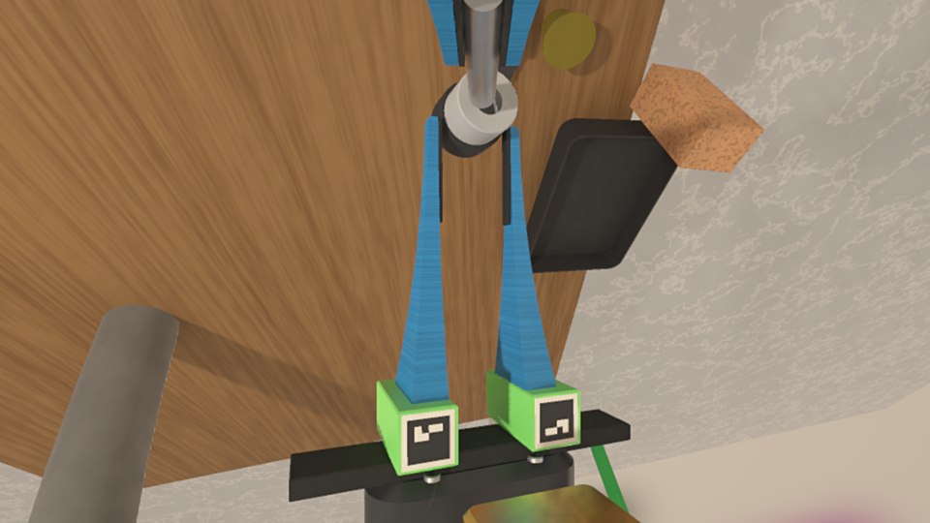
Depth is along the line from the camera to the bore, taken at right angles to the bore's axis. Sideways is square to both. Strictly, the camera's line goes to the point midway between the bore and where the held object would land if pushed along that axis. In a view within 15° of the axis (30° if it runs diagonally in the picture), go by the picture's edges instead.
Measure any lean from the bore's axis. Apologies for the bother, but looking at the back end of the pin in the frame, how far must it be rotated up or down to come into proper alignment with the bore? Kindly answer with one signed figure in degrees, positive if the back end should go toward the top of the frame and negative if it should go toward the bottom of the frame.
-15°
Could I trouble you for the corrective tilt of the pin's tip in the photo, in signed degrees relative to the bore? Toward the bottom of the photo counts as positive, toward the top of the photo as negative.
-15°
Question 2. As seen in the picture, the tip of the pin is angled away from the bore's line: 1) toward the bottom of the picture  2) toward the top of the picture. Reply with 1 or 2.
1
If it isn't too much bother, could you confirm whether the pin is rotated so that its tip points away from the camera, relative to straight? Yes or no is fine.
Yes
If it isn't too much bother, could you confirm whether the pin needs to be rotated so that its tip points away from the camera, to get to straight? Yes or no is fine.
No
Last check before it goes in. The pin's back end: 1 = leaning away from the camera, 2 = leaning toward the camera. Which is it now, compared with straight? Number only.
2
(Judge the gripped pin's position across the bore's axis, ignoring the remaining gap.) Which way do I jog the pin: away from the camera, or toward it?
away
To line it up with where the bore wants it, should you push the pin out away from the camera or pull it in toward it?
Push out
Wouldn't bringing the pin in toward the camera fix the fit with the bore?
No
